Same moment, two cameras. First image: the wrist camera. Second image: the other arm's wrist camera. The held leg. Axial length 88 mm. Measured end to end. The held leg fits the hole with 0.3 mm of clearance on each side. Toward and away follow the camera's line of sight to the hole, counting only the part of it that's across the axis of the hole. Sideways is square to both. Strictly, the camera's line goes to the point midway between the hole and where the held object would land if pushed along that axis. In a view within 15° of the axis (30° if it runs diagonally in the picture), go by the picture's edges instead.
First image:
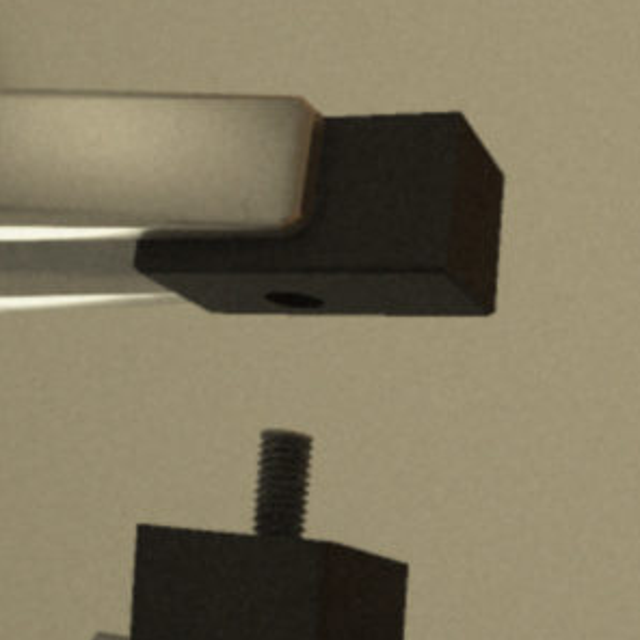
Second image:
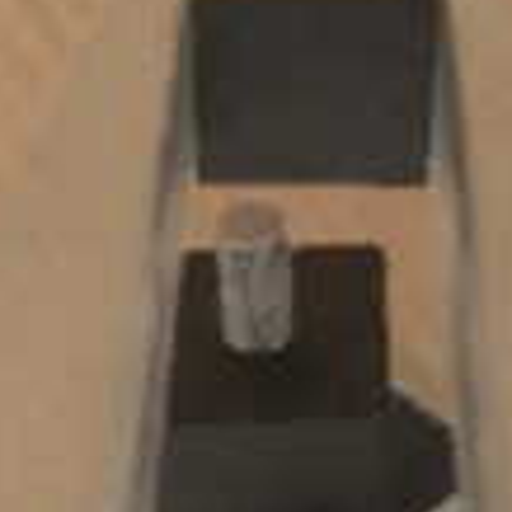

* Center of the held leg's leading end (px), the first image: (287, 434)
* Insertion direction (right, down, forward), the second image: [0.06, -0.84, -0.53]
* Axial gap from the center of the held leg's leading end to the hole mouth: 13.6 mm
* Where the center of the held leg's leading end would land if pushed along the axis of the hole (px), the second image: (249, 87)
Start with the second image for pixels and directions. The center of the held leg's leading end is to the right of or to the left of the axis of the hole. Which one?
Left
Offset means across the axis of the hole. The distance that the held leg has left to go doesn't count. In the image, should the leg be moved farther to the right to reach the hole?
Yes
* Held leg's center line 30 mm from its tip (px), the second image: (272, 480)
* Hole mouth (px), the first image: (294, 300)
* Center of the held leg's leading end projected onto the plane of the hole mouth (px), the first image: (299, 308)
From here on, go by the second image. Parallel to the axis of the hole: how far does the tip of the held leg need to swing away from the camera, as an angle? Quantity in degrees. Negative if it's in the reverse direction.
0
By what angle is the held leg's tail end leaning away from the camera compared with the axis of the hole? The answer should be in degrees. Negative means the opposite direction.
0
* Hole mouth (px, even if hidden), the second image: (294, 80)
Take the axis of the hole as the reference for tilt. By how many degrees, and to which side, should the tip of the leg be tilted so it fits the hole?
3° to the right
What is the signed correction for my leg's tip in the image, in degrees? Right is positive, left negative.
3°
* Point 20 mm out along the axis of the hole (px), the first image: (277, 492)
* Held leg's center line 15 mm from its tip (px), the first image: (275, 577)
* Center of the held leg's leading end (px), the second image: (250, 222)
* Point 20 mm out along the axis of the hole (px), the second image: (292, 274)
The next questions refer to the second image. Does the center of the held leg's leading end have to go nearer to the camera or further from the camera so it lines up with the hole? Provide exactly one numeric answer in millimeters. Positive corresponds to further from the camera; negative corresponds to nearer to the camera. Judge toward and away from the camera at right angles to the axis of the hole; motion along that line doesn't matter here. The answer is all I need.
1.0
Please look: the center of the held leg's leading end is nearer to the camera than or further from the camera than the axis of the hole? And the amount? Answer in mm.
Nearer, 1.0 mm
